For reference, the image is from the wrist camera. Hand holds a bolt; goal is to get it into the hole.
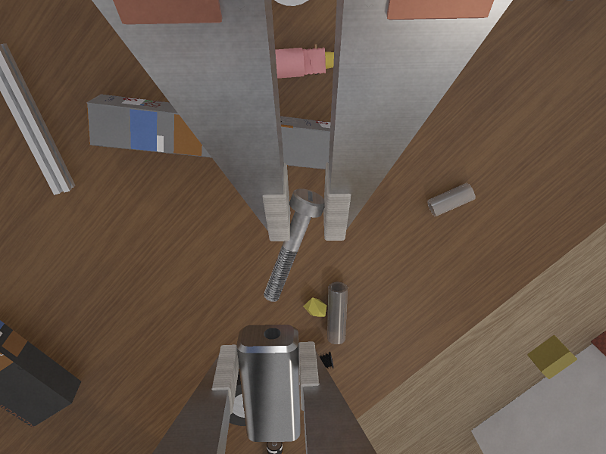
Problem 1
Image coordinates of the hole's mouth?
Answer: [272, 333]
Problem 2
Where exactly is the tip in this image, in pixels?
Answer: [271, 296]
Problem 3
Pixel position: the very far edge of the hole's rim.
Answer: [271, 327]
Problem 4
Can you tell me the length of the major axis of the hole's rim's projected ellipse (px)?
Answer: 17 px
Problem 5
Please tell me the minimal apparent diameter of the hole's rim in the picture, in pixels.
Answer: 11 px
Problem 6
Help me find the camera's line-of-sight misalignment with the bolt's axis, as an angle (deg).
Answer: 55°
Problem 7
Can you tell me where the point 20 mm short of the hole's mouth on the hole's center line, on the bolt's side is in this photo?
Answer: [269, 295]
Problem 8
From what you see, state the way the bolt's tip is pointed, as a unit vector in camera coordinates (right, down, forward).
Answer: [-0.33, 0.84, 0.43]
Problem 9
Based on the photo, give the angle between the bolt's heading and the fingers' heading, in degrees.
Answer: 37°
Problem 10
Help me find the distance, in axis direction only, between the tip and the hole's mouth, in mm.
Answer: 28.1 mm
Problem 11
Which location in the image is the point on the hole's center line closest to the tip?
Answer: [268, 278]
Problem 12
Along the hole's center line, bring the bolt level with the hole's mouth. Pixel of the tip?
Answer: [274, 353]
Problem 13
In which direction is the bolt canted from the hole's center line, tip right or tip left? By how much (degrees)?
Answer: Left, 20°
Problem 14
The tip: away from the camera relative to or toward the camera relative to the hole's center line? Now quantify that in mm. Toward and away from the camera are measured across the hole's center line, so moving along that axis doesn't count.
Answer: Toward, 12.0 mm
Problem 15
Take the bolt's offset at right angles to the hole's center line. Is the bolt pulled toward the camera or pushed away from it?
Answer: pulled
